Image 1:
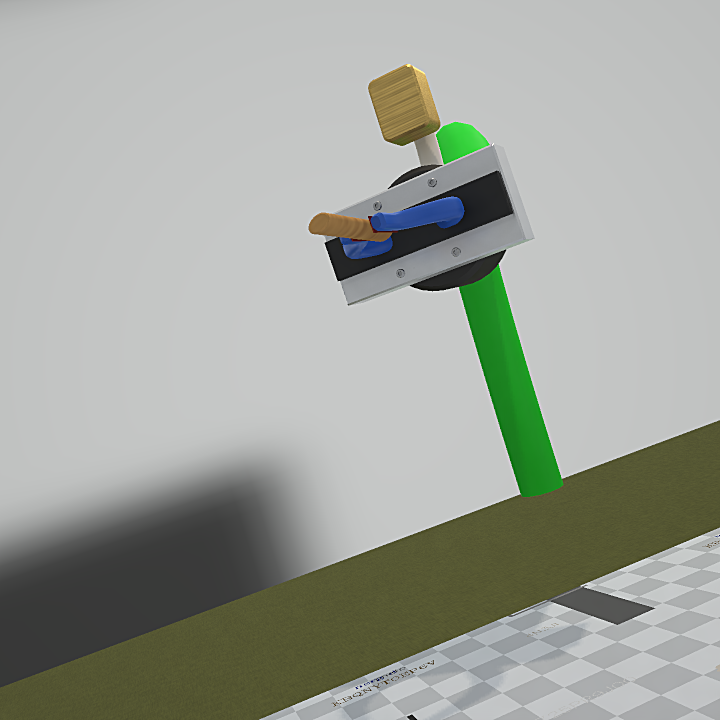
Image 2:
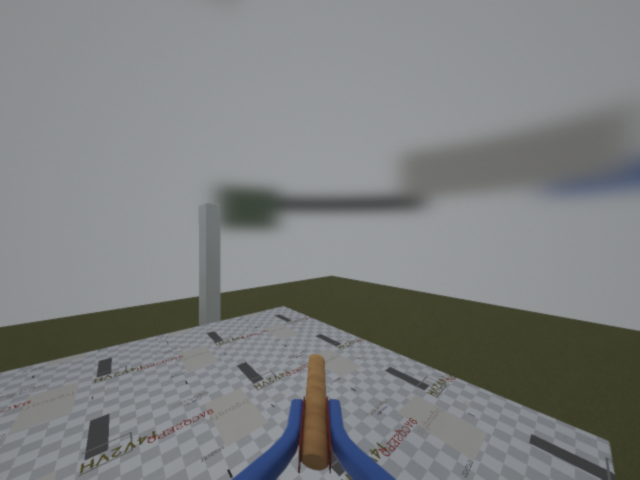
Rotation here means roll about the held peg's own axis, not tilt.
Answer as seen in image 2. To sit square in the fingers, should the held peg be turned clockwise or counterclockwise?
counterclockwise
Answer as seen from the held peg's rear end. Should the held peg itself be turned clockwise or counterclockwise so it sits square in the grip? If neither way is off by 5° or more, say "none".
counterclockwise
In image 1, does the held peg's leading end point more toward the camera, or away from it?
toward
